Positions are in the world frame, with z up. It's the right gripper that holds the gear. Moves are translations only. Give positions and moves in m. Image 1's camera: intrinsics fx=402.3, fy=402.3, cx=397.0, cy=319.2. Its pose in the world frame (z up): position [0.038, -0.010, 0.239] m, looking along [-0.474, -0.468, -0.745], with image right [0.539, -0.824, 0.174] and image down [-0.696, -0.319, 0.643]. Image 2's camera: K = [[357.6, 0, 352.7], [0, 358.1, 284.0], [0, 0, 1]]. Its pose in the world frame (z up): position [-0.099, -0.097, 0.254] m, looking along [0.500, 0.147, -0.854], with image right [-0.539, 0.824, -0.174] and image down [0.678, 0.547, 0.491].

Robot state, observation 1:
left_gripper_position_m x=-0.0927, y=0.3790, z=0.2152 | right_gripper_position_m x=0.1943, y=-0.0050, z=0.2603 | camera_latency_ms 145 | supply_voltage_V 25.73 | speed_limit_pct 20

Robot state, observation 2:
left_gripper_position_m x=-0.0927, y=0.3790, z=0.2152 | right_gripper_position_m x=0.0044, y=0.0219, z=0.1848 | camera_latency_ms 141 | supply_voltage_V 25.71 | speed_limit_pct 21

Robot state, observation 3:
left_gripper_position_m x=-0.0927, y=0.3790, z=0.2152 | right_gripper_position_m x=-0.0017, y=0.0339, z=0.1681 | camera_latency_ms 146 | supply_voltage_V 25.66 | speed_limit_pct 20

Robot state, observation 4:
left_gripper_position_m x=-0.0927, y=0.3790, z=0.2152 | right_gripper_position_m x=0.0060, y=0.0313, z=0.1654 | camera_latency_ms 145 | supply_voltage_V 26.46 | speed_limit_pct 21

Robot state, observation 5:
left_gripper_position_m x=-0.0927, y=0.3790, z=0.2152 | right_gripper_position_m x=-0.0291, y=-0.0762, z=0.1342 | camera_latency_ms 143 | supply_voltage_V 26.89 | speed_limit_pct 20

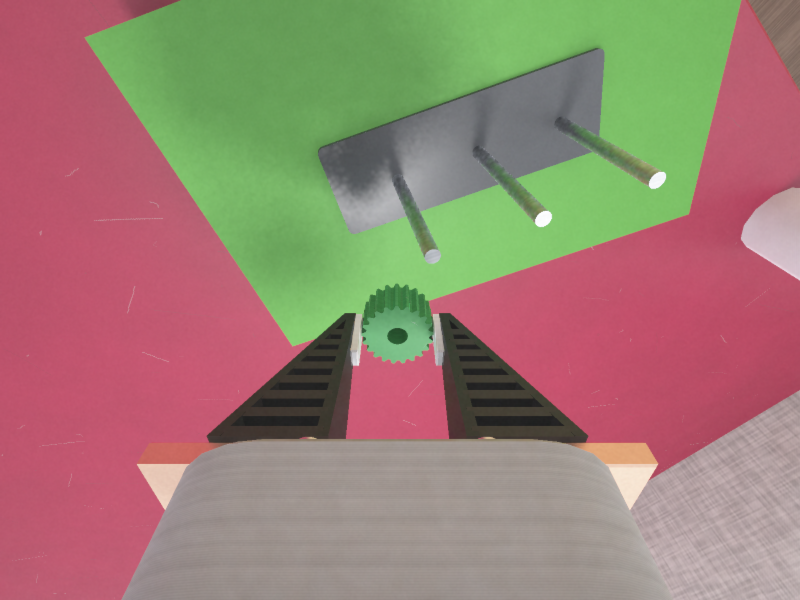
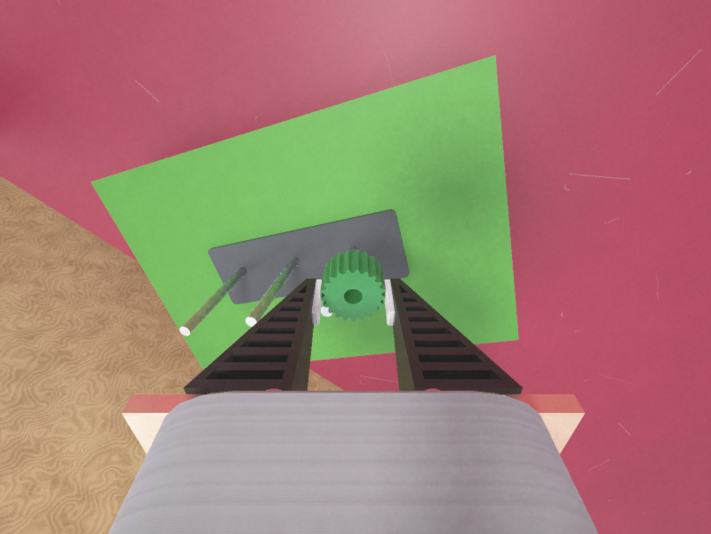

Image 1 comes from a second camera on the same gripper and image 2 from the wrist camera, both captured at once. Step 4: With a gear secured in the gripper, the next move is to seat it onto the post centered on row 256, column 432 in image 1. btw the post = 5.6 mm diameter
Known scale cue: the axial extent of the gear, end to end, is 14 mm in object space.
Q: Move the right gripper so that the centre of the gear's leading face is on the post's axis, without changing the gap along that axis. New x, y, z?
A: x=-0.0050, y=-0.0754, z=0.1342
